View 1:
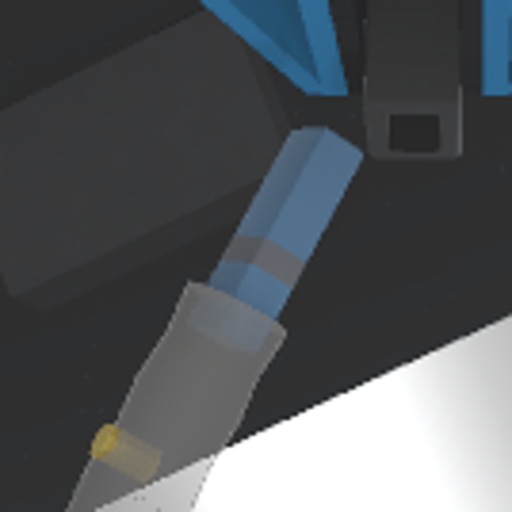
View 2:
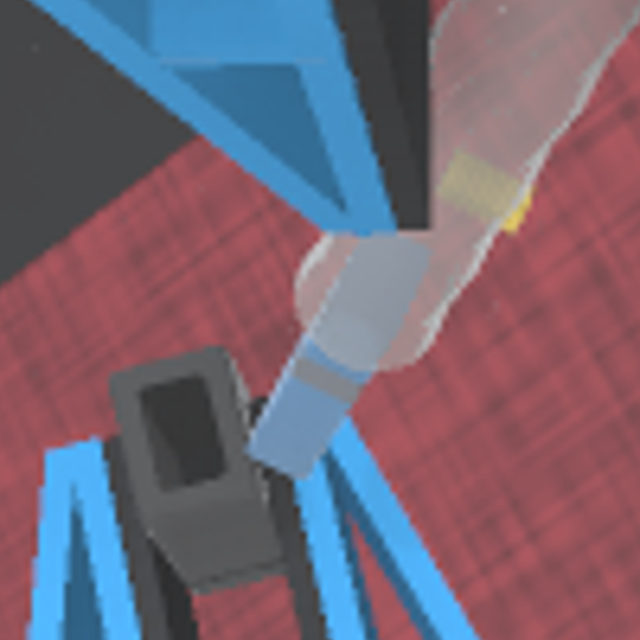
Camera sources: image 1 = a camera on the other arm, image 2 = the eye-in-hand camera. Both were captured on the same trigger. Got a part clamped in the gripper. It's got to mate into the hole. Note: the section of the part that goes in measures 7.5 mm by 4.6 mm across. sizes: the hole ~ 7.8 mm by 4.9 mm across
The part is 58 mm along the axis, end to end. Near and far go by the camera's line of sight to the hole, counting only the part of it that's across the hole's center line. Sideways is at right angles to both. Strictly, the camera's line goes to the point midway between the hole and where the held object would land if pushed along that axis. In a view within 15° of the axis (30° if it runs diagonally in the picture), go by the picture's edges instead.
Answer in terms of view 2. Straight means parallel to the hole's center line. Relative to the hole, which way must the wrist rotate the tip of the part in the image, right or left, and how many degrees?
Right, 27 degrees
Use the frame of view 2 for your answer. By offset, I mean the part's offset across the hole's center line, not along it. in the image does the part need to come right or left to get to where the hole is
left
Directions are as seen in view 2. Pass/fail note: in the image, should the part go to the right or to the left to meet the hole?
To the left
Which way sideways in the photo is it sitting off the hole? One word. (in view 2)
right
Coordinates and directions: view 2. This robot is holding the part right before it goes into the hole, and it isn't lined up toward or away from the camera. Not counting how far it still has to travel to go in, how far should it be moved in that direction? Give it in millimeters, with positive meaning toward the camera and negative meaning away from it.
-4.1 mm
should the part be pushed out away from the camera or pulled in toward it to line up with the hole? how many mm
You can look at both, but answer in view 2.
pushed out away from the camera, 4.1 mm
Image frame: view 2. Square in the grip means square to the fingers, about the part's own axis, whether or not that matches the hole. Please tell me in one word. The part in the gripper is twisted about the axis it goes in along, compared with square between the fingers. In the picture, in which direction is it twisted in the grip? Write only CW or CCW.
CW
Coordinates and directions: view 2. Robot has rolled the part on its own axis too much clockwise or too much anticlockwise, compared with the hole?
clockwise
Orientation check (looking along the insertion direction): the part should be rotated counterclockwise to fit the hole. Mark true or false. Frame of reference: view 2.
True
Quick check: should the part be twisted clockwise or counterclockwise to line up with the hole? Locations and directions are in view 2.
counterclockwise
